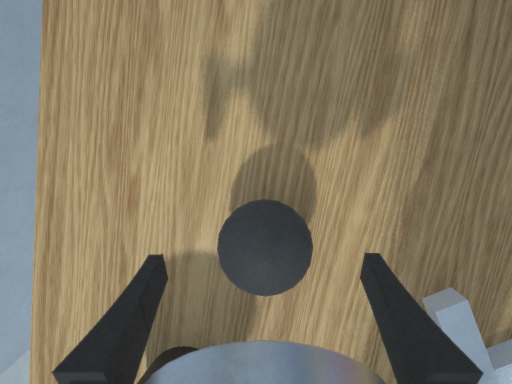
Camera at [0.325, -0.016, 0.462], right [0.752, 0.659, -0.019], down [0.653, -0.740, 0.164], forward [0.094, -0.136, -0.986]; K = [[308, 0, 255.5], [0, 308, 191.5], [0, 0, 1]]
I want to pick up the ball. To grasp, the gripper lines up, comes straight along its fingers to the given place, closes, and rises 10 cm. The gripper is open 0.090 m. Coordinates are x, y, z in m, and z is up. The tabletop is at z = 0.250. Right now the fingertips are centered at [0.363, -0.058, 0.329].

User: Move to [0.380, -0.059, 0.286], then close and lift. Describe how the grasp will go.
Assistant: It's held firmly, and lifts cleanly.

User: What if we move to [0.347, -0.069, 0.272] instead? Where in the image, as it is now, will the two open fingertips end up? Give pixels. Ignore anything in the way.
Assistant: [162, 227] and [303, 226]
